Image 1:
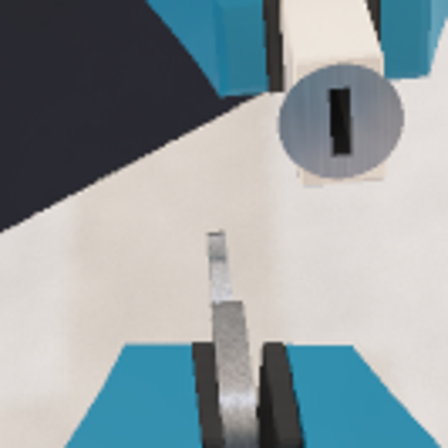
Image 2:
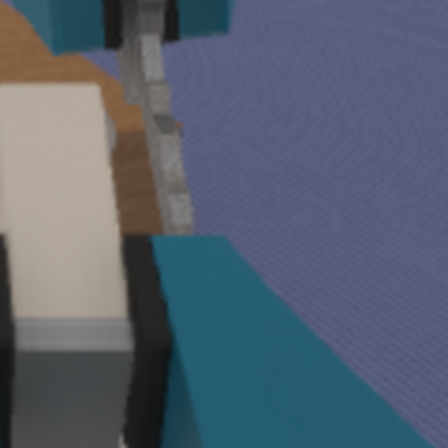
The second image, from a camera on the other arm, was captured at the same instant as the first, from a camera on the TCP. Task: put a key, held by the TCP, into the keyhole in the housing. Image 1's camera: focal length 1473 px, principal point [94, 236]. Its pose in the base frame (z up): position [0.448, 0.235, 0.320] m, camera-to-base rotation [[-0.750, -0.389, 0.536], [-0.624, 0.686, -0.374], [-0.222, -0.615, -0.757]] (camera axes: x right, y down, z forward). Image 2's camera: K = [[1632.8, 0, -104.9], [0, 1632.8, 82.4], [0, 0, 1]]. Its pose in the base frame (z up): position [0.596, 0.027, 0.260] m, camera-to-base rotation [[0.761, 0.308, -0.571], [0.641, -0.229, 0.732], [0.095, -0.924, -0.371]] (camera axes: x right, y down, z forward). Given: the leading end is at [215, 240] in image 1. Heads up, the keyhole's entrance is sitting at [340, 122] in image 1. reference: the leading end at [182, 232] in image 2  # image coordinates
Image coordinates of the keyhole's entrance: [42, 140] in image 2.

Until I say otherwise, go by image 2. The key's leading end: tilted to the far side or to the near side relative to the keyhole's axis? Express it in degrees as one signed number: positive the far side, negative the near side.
+0.4
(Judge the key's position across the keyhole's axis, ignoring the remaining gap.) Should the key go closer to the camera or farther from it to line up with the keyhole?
Closer
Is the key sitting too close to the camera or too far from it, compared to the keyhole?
Too far
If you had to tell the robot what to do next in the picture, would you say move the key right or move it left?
I'd say move it left.
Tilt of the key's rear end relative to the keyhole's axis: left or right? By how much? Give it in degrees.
1.2° left
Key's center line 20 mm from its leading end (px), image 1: [225, 336]
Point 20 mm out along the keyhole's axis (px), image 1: [361, 209]
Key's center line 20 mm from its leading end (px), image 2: [154, 95]
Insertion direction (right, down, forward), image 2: [0.00, 0.69, -0.73]
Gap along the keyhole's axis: 0.2 mm
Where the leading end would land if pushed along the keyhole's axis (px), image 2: [182, 234]
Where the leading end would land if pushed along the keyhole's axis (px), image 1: [215, 240]
